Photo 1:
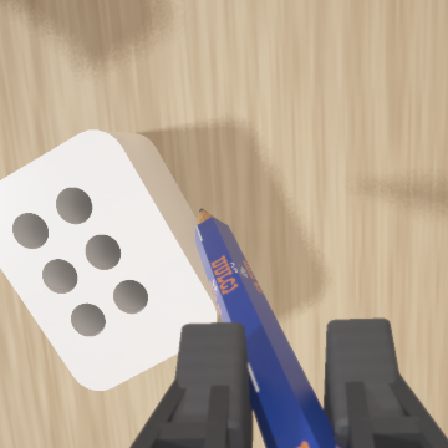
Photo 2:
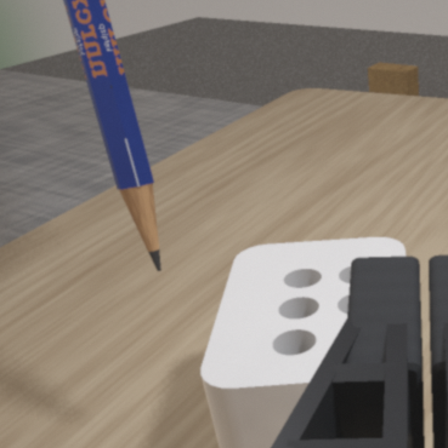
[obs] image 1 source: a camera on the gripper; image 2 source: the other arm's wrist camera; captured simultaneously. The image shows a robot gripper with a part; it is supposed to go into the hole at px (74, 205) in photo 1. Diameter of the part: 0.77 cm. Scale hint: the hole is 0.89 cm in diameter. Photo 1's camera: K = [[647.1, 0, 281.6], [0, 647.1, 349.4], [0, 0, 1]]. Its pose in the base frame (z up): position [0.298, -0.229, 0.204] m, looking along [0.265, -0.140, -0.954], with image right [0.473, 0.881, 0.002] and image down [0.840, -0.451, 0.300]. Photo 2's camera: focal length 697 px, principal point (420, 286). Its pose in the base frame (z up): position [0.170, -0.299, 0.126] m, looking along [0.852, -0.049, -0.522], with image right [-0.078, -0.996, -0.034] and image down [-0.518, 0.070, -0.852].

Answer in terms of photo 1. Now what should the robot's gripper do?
Tilt the part's tail end 13° left and 11° toward the top of the picture, pivoting on its leading end. Shift the part 32.2 mm left. Then guide it straight in.
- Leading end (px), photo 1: (201, 209)
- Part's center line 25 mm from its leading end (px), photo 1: (216, 245)
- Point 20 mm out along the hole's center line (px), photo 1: (45, 214)
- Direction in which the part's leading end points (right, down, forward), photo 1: [-0.23, -0.47, 0.86]
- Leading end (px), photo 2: (159, 270)
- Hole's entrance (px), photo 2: (294, 342)
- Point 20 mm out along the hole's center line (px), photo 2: (280, 256)
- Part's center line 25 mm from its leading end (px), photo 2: (126, 153)
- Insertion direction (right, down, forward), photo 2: [0.03, 0.85, 0.52]
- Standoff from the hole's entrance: 10.3 mm
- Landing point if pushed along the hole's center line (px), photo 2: (170, 311)
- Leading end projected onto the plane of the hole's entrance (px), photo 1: (206, 205)
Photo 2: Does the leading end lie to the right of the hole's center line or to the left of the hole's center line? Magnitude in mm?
23.4 mm left
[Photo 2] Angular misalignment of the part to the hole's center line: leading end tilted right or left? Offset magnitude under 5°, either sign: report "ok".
ok
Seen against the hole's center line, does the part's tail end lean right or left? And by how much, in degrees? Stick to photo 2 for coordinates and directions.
2° left
